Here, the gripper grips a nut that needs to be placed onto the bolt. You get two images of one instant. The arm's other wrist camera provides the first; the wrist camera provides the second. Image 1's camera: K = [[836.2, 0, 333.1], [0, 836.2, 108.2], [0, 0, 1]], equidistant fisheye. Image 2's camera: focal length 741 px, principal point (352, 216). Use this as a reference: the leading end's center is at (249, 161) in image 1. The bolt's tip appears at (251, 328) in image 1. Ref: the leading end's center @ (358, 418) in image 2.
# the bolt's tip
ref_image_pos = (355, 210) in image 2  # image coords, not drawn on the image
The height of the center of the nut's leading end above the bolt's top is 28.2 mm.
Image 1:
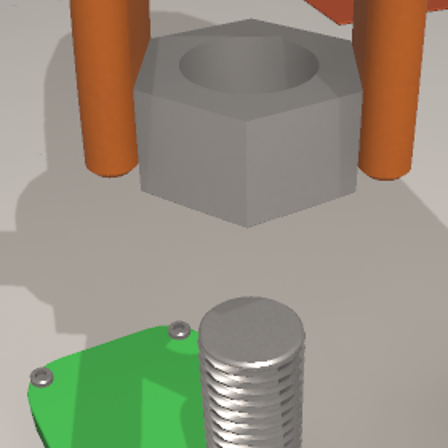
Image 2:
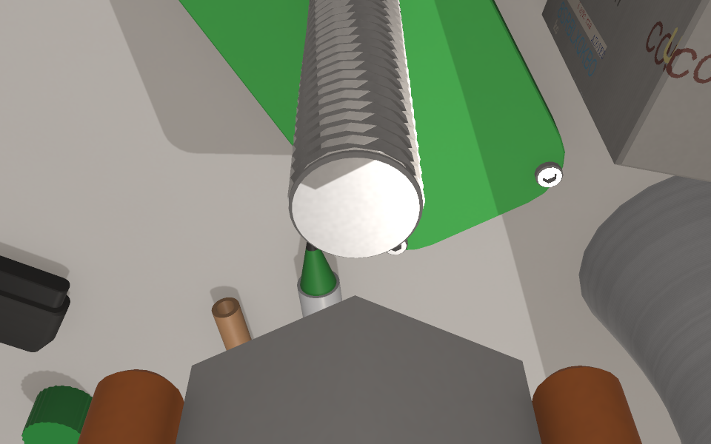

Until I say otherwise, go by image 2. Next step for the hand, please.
It's lined up and straight, so slide it straight on.
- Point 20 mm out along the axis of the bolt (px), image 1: (249, 215)
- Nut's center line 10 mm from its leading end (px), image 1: (249, 90)
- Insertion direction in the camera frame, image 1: [-0.05, 0.89, 0.45]
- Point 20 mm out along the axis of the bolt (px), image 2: (357, 344)
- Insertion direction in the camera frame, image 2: [0.00, -0.63, 0.78]
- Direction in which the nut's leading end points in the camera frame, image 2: [0.00, -0.63, 0.78]
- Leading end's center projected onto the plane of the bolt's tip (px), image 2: (356, 210)
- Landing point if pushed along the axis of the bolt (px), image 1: (251, 328)
